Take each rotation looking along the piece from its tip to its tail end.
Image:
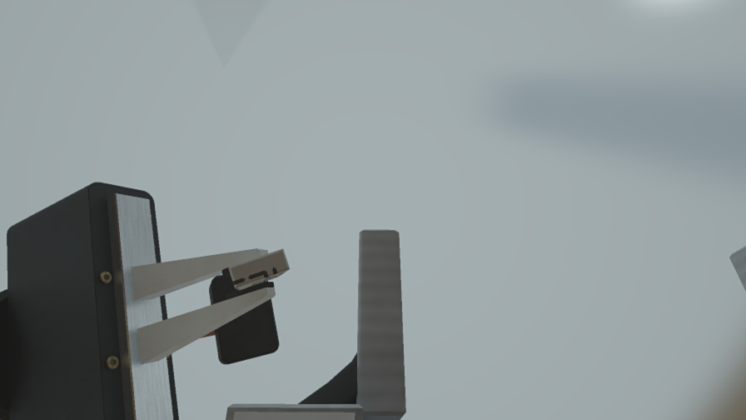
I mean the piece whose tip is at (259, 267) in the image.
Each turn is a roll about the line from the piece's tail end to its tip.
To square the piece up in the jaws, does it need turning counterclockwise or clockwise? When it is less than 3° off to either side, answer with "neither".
clockwise
